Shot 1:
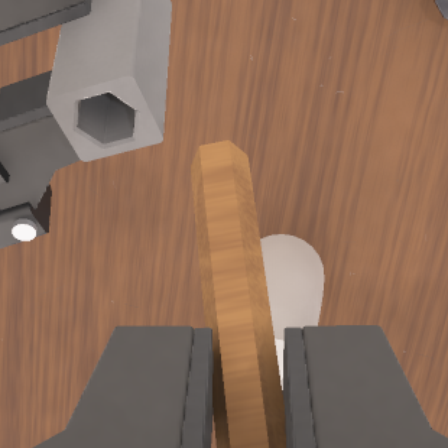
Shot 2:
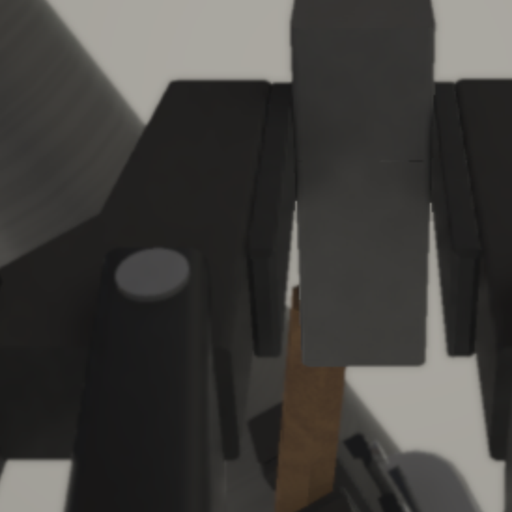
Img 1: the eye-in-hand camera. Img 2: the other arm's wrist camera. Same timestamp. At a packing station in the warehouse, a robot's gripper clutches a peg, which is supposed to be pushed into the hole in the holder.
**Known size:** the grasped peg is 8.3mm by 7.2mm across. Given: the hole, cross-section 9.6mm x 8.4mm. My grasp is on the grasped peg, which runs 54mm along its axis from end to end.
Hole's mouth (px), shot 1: (106, 121)
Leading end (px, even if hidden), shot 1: (218, 158)
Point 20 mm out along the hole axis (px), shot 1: (93, 218)
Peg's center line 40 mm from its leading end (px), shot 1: (248, 409)
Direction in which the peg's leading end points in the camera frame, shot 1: [-0.10, -0.85, 0.52]
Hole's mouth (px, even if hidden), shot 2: (363, 322)
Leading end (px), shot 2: (322, 294)
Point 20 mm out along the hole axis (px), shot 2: (364, 465)
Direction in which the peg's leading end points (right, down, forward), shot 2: [0.09, -0.87, -0.48]
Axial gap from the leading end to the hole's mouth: 8.2 mm
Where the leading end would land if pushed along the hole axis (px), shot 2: (321, 238)
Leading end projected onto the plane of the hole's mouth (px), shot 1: (218, 121)
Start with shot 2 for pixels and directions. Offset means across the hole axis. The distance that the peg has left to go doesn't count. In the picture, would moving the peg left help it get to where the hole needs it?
No
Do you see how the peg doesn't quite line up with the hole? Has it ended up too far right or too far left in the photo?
It's ended up too far left.
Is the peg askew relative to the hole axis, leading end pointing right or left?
Right
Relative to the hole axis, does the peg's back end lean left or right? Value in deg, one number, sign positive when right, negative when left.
-5.4
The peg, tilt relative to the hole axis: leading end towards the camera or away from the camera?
Towards
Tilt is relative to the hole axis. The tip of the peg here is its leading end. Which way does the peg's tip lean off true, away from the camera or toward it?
Toward
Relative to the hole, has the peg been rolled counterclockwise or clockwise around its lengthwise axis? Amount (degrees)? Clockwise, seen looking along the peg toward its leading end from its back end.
Clockwise, 7.2 degrees
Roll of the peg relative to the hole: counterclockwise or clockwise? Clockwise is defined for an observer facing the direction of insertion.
Clockwise
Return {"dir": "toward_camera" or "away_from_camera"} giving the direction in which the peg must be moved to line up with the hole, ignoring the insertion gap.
{"dir": "toward_camera"}
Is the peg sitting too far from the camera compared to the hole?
Yes
